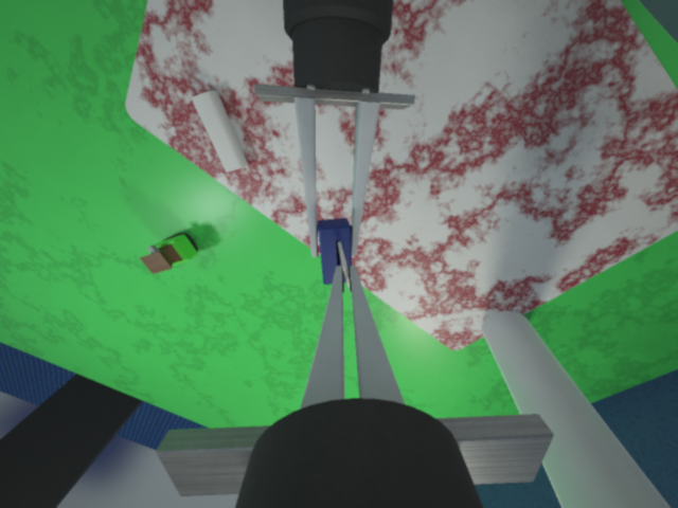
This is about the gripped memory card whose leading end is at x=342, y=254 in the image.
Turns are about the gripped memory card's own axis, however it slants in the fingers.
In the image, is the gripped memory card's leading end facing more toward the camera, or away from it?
away

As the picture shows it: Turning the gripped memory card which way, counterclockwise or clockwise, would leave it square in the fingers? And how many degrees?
clockwise, 11°
